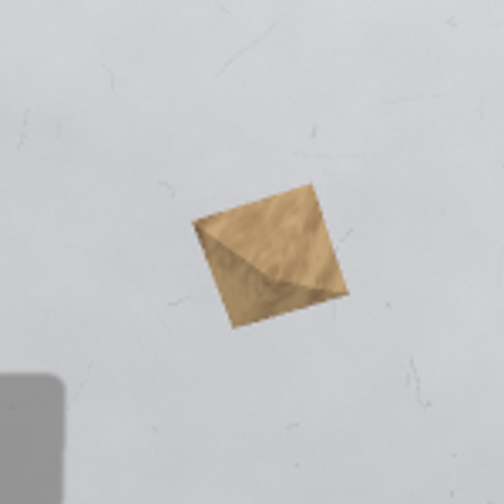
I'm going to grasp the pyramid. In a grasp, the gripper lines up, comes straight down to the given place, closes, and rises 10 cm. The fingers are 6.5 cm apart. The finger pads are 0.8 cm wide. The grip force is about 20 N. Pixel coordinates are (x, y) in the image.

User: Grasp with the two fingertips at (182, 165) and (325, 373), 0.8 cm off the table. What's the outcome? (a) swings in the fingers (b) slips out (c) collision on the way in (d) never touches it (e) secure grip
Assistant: b
